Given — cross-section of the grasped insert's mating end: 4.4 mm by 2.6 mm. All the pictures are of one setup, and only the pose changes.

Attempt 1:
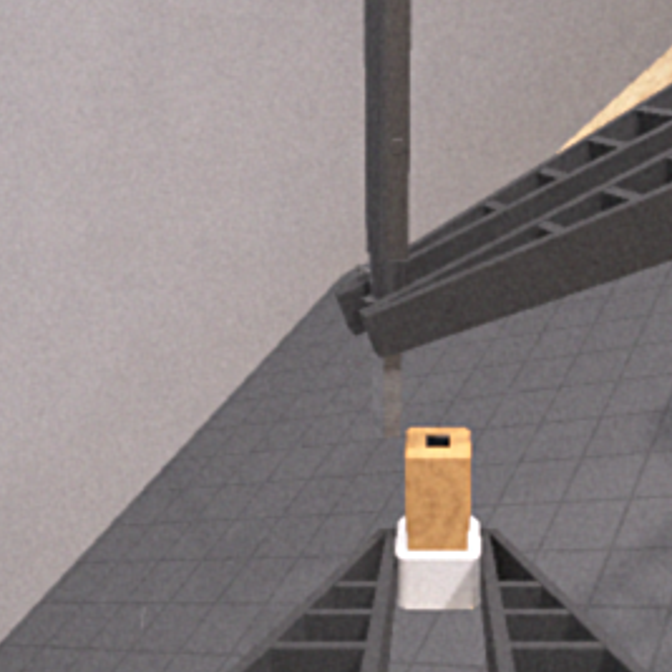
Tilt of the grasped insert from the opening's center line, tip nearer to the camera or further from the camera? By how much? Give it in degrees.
0 degrees
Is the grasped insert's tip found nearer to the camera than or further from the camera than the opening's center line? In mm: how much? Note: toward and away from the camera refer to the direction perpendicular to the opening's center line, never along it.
Further, 1 mm
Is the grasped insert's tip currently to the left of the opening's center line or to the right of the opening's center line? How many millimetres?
Left, 7 mm
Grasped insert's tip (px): (386,432)
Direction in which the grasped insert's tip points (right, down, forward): [-0.02, 0.91, 0.42]

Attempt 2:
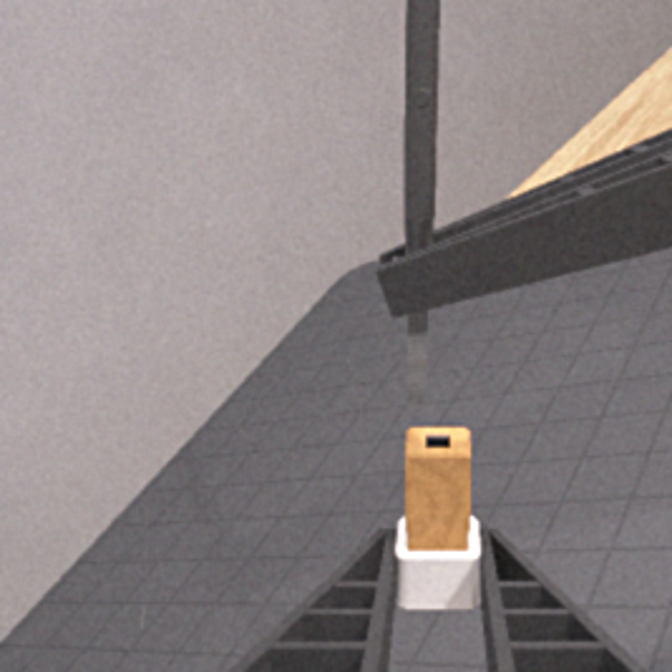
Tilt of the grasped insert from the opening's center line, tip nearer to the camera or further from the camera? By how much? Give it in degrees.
Nearer, 2 degrees
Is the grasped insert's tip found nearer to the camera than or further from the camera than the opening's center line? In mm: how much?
Nearer, 3 mm
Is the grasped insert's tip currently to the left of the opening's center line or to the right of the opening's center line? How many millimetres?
Left, 3 mm
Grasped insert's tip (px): (416,403)
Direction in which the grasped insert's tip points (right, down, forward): [-0.03, 0.92, 0.39]

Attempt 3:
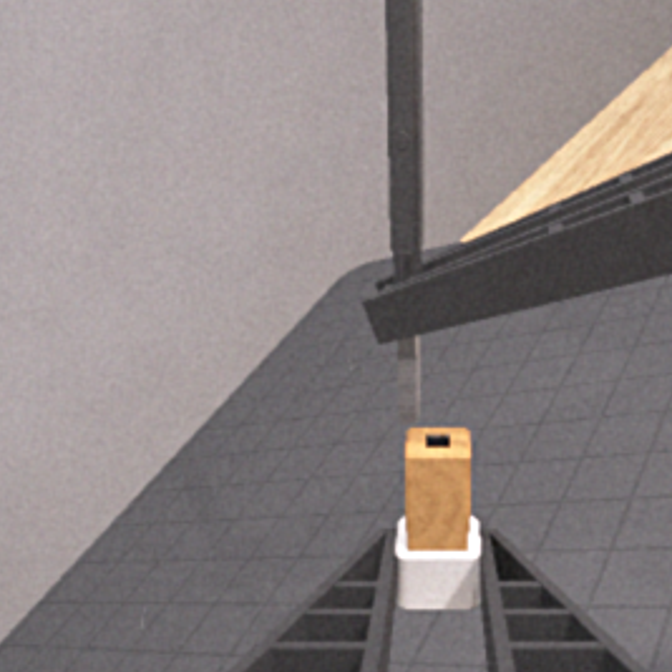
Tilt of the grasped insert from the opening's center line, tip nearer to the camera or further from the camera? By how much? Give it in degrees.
0 degrees
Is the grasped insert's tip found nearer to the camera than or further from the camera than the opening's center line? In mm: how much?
Further, 5 mm
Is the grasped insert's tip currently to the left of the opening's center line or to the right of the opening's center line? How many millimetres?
Left, 4 mm
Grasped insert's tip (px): (409,420)
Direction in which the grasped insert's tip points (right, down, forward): [0.00, 0.91, 0.42]

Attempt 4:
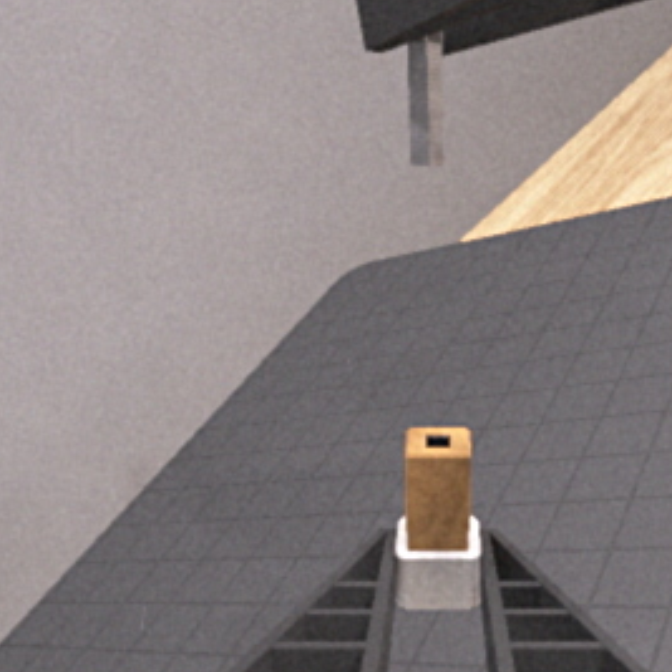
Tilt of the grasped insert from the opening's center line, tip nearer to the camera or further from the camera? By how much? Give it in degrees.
Nearer, 5 degrees
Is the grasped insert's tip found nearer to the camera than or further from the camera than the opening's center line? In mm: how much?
Nearer, 2 mm
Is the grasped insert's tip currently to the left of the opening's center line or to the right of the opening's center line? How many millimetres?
Left, 1 mm
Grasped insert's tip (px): (427,166)
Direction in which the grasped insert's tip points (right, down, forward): [0.02, 0.94, 0.34]

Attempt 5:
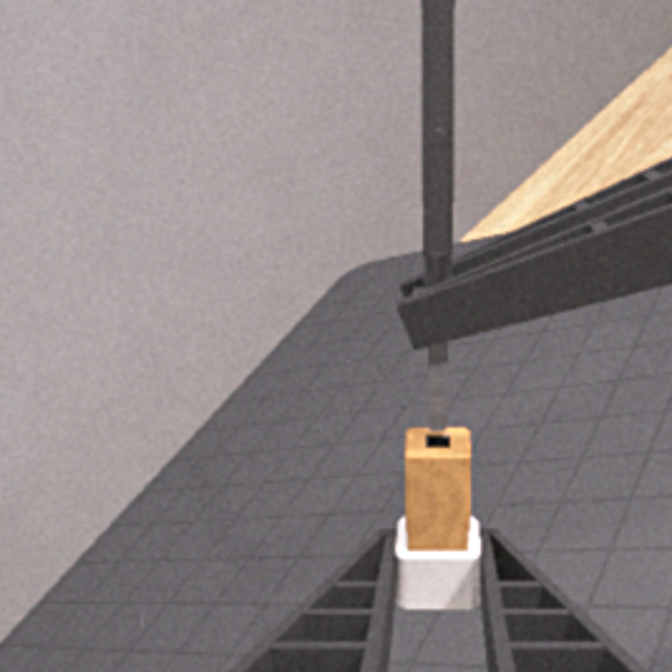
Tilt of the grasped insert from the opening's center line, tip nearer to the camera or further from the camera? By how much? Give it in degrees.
0 degrees
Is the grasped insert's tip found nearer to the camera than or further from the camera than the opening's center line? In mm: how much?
0 mm
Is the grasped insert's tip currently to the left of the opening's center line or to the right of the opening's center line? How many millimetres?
0 mm
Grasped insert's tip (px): (437,426)
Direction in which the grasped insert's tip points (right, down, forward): [0.00, 0.91, 0.42]

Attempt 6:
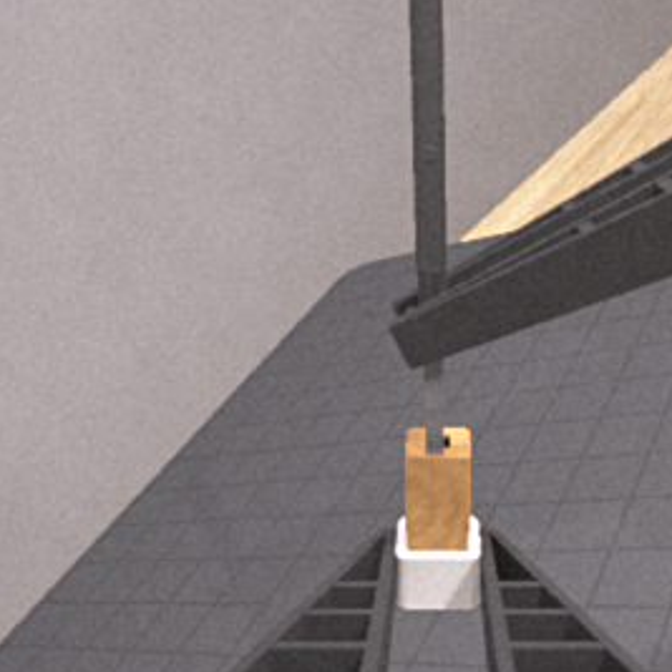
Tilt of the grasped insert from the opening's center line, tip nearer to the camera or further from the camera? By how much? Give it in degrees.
Nearer, 3 degrees
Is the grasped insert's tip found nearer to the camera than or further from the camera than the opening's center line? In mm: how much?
Nearer, 4 mm
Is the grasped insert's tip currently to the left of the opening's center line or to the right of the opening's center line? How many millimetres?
0 mm
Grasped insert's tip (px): (435,448)
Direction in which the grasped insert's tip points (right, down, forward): [0.02, 0.93, 0.37]

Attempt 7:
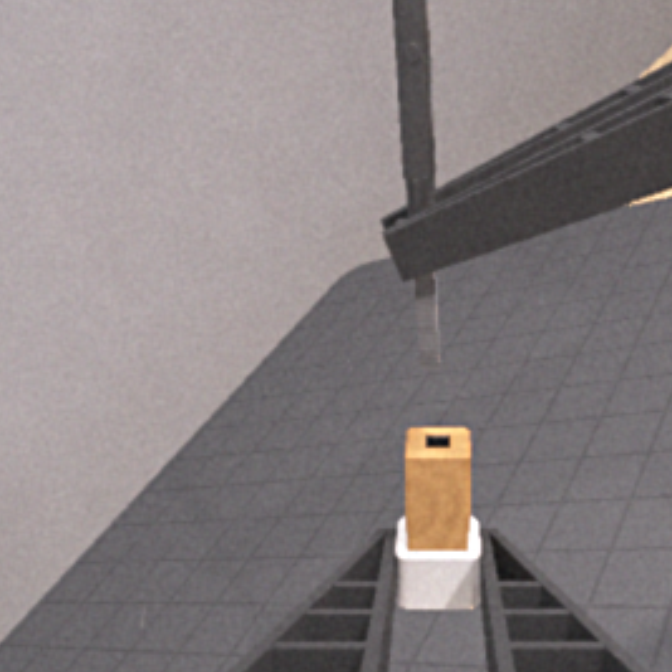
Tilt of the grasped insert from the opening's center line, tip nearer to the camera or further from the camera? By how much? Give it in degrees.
0 degrees
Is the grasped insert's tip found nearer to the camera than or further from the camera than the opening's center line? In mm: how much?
Nearer, 2 mm
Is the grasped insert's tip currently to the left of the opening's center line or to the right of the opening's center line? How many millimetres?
Left, 1 mm
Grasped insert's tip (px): (430,366)
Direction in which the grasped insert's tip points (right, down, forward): [0.05, 0.91, 0.42]

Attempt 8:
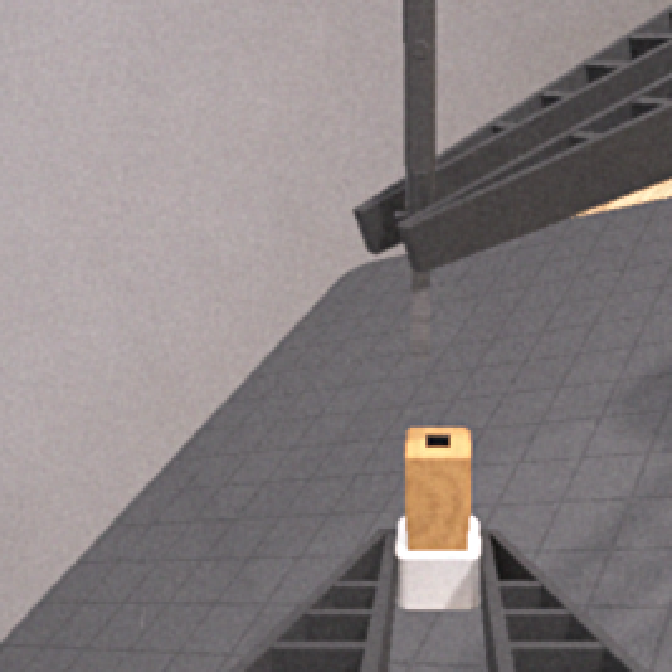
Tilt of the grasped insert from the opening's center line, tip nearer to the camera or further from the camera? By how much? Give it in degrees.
0 degrees
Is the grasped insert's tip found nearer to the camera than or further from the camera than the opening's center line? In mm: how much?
Further, 1 mm
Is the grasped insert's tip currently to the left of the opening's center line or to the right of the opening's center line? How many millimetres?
Left, 2 mm
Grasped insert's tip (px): (421,357)
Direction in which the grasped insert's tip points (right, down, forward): [0.00, 0.91, 0.42]
